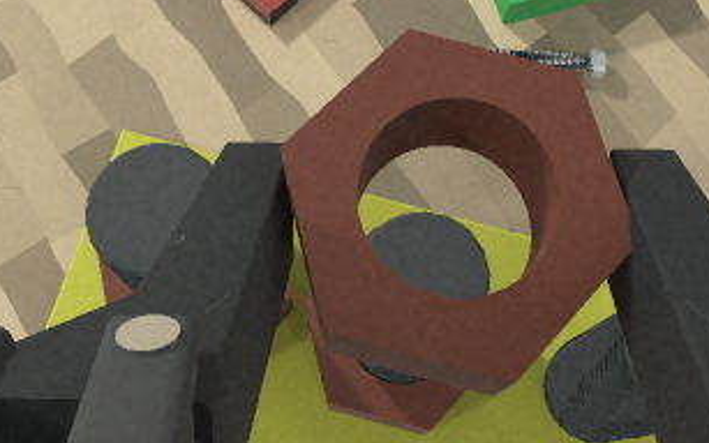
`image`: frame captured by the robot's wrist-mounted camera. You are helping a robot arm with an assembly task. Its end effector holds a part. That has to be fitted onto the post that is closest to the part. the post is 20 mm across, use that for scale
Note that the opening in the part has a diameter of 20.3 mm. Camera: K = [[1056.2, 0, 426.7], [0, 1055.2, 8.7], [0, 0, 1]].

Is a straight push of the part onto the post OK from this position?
Yes. It's lined up and straight, so slide it straight on.
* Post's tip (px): (422, 278)
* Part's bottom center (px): (443, 231)
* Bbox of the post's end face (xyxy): [358, 214, 486, 344]
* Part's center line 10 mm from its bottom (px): (451, 210)
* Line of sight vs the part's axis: 14°
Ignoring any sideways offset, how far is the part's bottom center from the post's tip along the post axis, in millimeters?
Unclear from nearly end-on: probably 16 to 32 mm. A look from the side would help.
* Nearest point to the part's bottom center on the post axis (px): (443, 230)
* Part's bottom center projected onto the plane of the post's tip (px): (422, 278)
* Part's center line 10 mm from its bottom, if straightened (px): (452, 210)
